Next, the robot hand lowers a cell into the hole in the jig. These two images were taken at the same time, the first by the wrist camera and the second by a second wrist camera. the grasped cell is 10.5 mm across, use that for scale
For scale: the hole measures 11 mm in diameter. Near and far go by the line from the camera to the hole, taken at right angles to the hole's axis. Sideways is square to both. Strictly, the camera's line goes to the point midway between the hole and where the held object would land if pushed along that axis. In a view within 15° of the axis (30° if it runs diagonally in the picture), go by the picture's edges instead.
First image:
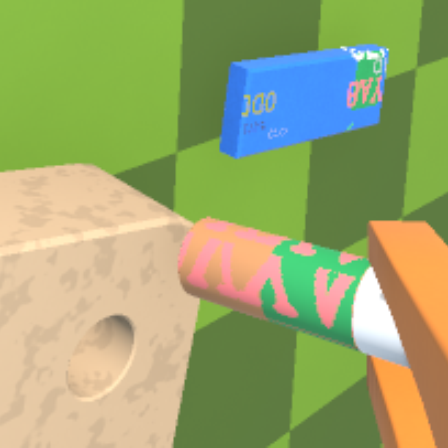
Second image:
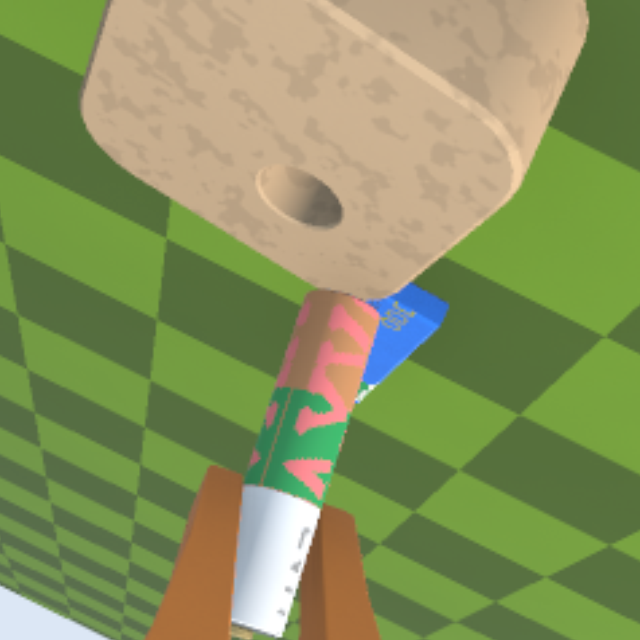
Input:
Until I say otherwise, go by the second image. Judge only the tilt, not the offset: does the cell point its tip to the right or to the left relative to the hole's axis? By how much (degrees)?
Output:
9° left
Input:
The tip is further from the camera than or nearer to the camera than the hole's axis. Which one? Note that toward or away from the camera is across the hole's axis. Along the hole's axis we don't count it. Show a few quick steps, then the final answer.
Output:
The second image: tip at (343,305), hole at (299,198)
The first image: tip at (200,255), hole at (103,357)
Let g be the gap along the axis, d the offset away from the second image's camera, and s the offset to the right in the second image
s ≈ 11.2 mm
In the second image it looks 9.3 mm out along the axis: 0.85 g + 0.53 d - 0.03 s = 9.3
In the first image it looks -17.9 mm across the axis (down is positive): -0.73 d - 0.68 s = -17.9
Solving: g = 2.6 mm, d = 14.1 mm
So: Further
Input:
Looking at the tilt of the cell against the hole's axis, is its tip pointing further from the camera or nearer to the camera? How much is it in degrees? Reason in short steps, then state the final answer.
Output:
If it were straight, the cell would be seen about 62° from end-on
It's seen about 70° from end-on
Its back end leans 70 - 62 = 8° further from the camera, so its tip points nearer to the camera
So: 8° nearer
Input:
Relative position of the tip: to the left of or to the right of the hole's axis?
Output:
Right
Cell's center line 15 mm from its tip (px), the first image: (289,282)
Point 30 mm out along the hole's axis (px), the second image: (187,403)
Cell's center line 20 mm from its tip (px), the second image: (298,445)
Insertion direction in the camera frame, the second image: [0.41, -0.83, 0.37]
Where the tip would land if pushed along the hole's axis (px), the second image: (351,289)
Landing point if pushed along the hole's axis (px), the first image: (187,247)
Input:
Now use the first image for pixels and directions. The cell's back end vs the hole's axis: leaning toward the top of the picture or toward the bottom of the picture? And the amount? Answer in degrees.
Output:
12° up
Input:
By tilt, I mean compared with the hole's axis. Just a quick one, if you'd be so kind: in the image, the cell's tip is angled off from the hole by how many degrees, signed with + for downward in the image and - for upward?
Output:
+12°
